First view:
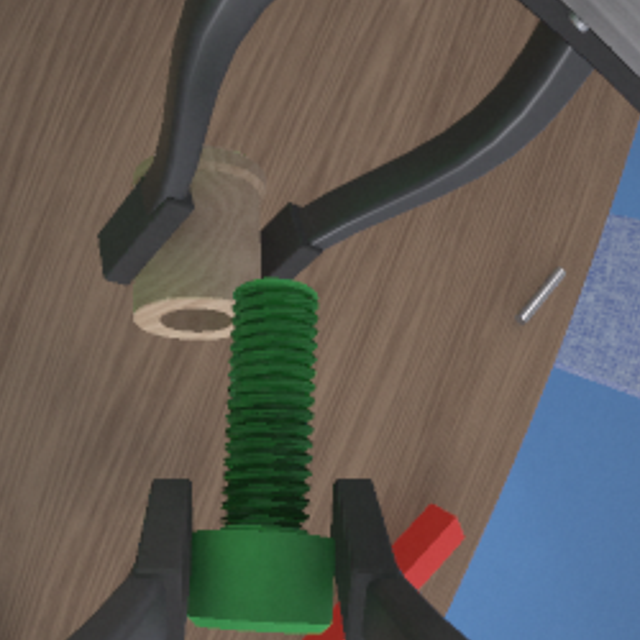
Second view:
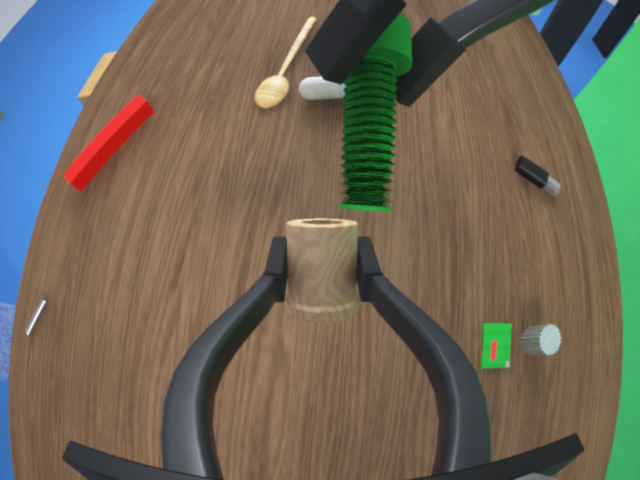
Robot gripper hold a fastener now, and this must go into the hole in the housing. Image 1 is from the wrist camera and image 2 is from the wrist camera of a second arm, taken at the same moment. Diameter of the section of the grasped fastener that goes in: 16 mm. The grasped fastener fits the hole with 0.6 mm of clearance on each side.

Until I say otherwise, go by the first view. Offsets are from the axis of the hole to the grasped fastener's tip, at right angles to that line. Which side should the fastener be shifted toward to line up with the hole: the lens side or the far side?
the far side
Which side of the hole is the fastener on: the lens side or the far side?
the lens side
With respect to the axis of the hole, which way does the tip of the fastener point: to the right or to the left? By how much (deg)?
3 degrees right
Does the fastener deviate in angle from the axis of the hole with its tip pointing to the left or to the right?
Right
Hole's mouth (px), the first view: (196, 320)
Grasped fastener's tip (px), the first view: (276, 293)
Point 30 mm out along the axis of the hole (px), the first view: (195, 447)
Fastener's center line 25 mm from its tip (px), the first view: (269, 426)
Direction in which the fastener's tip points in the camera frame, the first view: [0.06, -0.99, 0.15]
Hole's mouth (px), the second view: (322, 222)
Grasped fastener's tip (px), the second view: (365, 209)
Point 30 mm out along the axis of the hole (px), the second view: (322, 150)
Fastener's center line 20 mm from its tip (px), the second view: (368, 140)
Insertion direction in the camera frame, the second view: [0.00, 0.99, 0.17]
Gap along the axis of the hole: 8.2 mm
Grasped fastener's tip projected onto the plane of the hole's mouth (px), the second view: (364, 237)
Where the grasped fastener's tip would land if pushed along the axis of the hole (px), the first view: (275, 252)
